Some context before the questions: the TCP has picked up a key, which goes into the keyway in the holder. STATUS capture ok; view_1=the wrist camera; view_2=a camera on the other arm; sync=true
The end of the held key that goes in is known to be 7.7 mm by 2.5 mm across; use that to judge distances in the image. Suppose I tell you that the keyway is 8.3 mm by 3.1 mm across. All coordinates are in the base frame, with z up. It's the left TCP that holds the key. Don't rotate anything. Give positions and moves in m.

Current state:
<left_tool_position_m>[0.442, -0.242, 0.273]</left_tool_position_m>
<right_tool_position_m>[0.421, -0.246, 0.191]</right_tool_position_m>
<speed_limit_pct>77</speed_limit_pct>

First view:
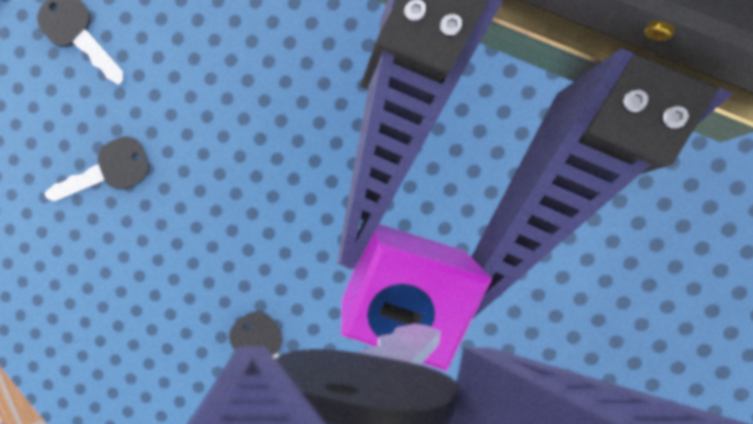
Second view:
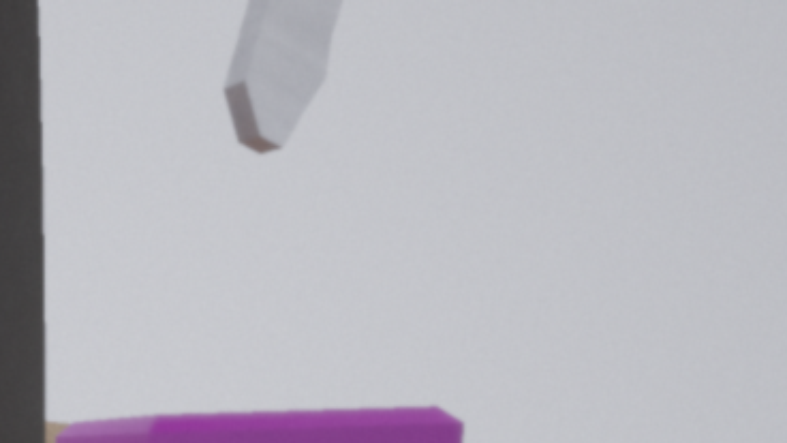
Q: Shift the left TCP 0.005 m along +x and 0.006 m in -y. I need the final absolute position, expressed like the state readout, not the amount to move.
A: [0.447, -0.248, 0.273]
